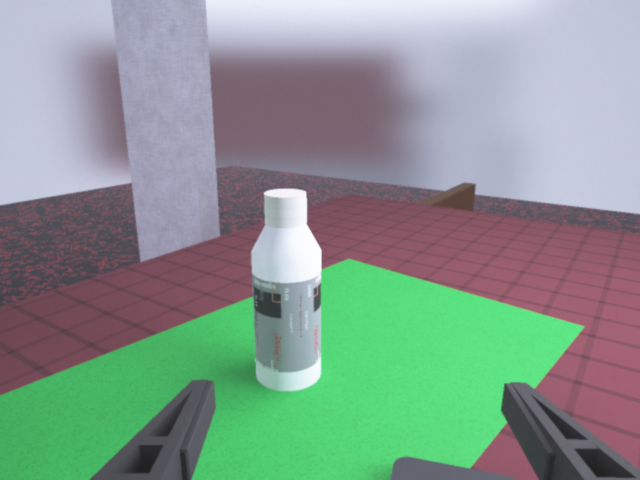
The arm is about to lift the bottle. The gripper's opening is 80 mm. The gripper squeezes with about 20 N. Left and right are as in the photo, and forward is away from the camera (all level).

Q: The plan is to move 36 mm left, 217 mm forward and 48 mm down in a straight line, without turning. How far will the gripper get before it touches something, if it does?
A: All the way
